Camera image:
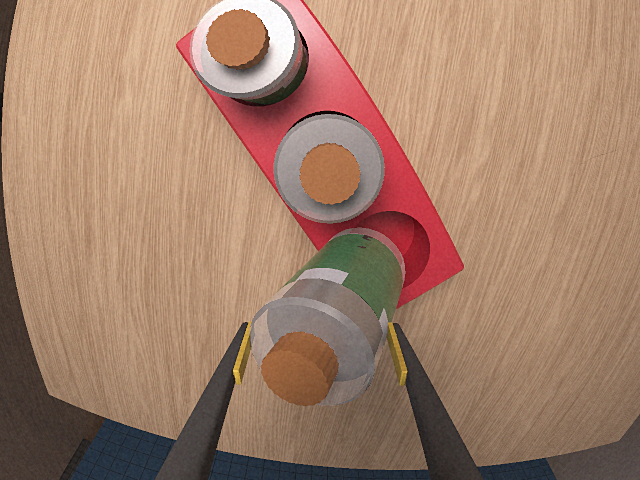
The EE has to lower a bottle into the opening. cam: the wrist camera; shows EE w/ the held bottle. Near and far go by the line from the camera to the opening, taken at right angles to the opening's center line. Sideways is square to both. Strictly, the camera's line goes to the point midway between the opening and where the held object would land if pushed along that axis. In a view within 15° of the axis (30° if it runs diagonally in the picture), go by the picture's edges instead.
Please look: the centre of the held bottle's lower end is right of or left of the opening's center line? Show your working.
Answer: Leading end at (362,268), opening at (387,253)
Gap along the axis ≈ 17.2 mm
Pushed straight in, it lands at (359,256)
Its miss has a component of 27.7 px left
Scale that way ≈ 1.58 px/mm
Offset = 27.7 / 1.58 = 17.5 mm
Answer: Left
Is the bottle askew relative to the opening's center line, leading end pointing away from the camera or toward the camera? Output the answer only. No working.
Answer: Away
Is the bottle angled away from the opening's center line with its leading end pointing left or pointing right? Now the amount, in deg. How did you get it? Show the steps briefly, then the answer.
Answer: Leading end at (362,268)
50 mm back along its center line: (337,309)
If it were straight, that would be at (374,313)
The difference has a component of 33.4 px left
At about 2.18 px/mm, that's 33.4 / 2.18 = 15.3 mm
Its tail end leans asin(15.3 / 50) = 18° that way, so its leading end points right
Answer: Right, 18°
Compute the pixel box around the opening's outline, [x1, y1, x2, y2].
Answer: [344, 211, 430, 292]
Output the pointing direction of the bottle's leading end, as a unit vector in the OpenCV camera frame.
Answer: [0.34, -0.31, 0.89]
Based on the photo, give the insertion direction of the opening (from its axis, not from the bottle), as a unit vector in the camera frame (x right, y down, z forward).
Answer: [0.00, -0.34, 0.94]
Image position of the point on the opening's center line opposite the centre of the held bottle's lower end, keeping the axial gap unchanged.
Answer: (393,264)
